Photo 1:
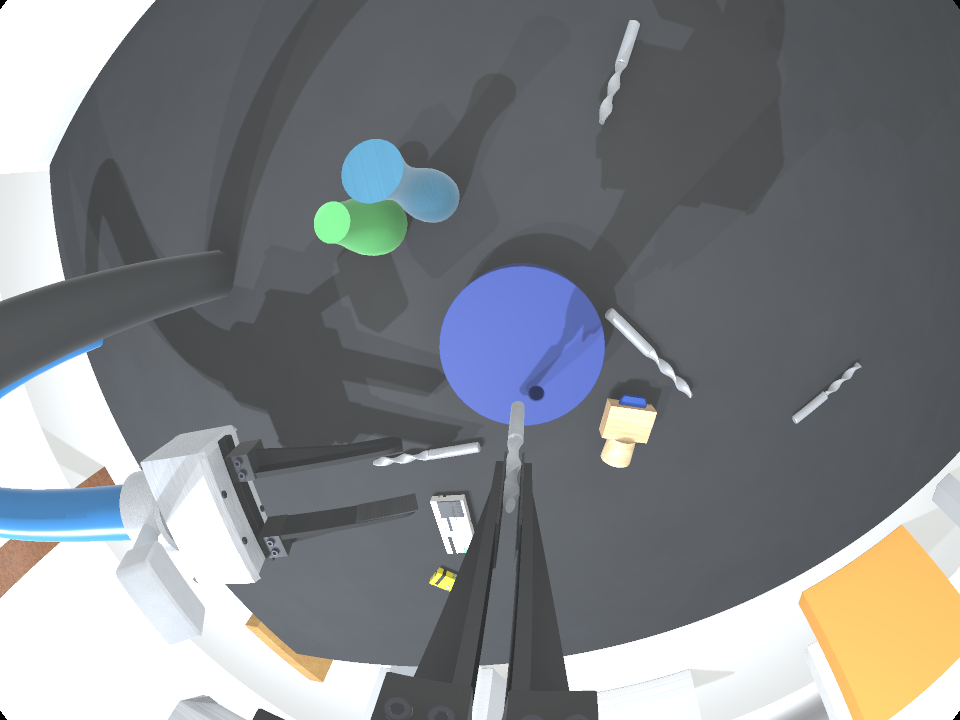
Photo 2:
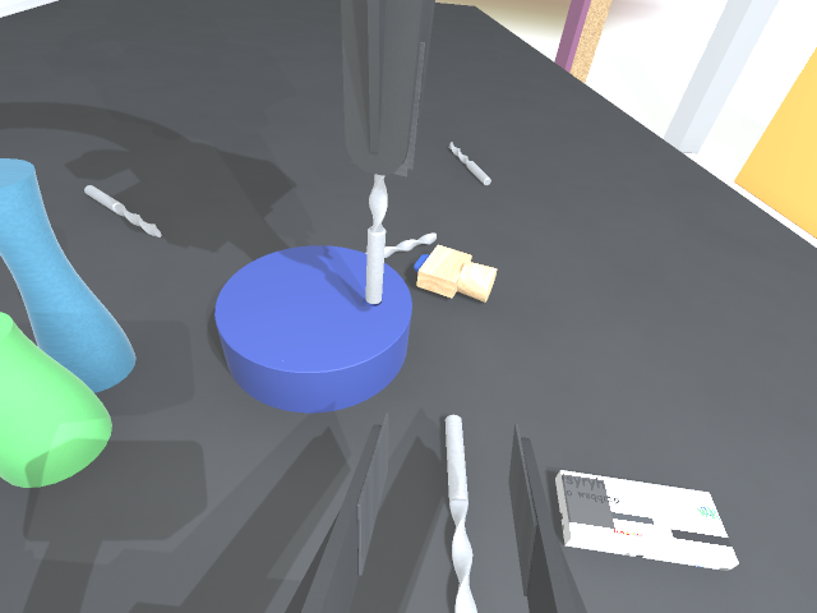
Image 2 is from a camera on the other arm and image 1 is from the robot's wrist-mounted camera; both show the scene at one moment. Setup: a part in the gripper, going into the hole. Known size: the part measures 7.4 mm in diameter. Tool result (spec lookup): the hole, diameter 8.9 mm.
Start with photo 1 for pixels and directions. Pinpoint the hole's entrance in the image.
(536, 393)
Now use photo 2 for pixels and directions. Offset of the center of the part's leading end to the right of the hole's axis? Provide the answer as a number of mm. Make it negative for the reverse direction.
+0.6
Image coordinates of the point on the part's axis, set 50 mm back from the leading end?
(378, 202)
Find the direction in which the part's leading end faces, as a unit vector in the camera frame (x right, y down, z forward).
[-0.09, 0.75, 0.66]
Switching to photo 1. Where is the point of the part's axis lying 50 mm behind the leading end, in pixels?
(514, 454)
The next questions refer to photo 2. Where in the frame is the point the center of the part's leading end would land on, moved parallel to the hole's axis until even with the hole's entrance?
(372, 315)
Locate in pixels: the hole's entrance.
(372, 299)
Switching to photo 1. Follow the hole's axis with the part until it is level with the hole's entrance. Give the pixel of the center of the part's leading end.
(518, 399)
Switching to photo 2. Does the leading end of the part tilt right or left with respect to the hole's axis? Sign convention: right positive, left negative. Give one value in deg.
0
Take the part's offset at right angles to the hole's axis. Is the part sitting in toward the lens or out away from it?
in
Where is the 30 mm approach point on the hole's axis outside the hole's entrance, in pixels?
(374, 249)
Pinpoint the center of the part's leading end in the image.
(373, 300)
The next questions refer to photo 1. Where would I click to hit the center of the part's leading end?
(518, 406)
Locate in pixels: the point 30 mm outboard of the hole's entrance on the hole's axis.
(537, 417)
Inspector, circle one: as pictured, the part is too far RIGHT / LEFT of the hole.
Left
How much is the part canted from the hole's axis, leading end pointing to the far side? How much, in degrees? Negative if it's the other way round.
0
